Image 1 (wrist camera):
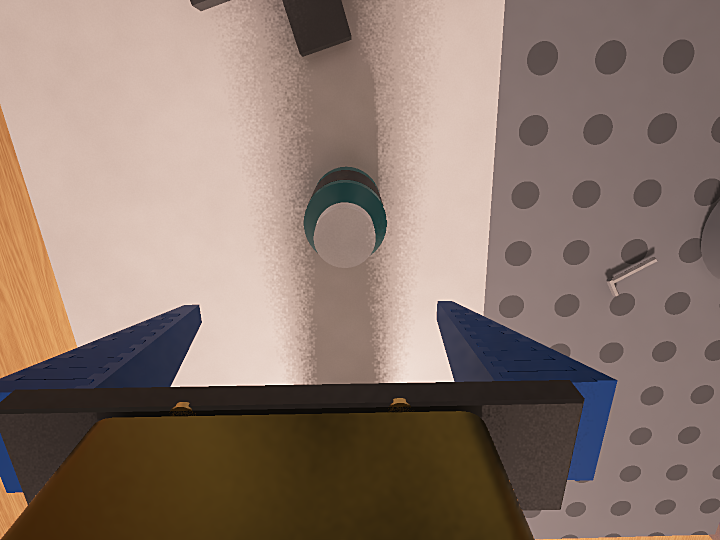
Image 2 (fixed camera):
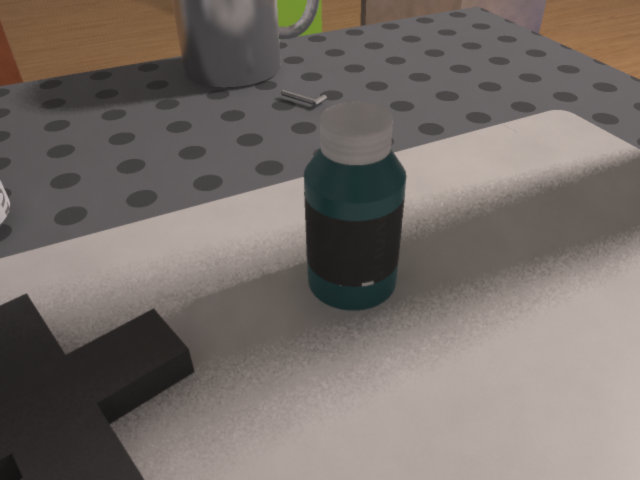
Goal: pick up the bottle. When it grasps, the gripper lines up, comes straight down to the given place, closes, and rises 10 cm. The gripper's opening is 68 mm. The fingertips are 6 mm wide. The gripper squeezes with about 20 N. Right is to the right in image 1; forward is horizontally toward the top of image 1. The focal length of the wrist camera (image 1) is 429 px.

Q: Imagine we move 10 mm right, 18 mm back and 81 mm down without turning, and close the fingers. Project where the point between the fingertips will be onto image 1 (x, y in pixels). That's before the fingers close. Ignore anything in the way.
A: (353, 269)

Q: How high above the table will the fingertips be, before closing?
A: 78 mm

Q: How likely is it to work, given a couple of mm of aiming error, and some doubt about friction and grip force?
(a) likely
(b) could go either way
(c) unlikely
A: c

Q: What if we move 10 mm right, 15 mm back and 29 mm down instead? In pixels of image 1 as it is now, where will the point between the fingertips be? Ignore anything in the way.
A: (352, 313)

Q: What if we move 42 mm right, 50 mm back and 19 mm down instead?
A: (440, 409)

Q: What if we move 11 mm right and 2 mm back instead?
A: (356, 316)
